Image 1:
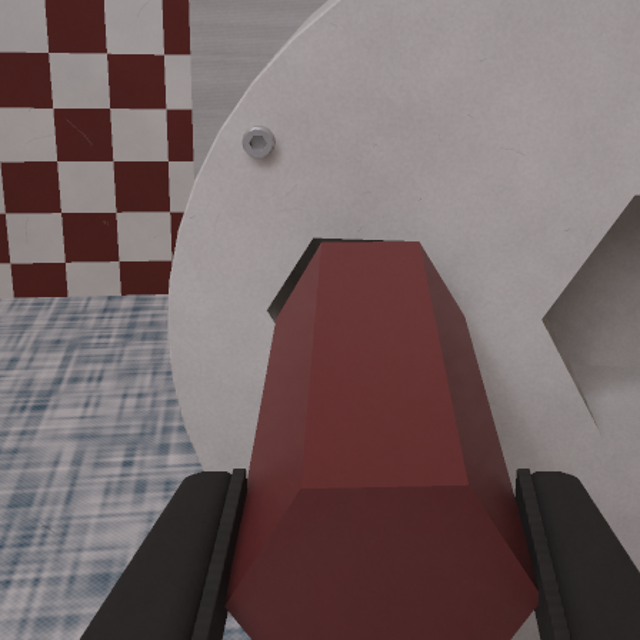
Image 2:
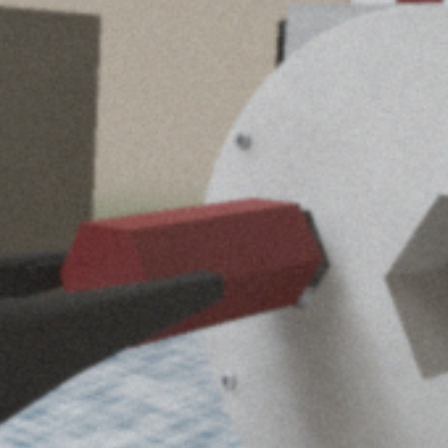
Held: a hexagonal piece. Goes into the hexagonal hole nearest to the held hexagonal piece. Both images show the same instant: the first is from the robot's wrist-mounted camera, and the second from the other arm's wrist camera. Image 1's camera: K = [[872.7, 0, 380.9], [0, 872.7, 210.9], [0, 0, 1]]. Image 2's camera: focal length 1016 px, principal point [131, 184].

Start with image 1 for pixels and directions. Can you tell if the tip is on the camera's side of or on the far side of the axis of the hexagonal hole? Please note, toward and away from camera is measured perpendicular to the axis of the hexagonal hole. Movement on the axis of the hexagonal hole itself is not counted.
Camera's side
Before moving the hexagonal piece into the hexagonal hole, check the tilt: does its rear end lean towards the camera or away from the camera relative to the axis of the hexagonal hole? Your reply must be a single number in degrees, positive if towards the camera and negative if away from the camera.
-1
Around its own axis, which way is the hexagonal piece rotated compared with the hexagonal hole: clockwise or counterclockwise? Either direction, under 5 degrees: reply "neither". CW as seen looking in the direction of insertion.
neither
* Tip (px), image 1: [370, 318]
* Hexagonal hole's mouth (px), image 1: [357, 313]
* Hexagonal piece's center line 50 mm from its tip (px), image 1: [378, 474]
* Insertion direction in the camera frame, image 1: [0.00, -0.31, 0.95]
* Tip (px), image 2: [274, 250]
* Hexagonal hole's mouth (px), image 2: [284, 255]
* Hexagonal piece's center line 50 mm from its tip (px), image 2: [166, 272]
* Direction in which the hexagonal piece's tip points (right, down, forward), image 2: [0.72, -0.08, 0.69]
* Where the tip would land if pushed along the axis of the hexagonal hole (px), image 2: [291, 247]
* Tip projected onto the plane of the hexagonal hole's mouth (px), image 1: [371, 300]
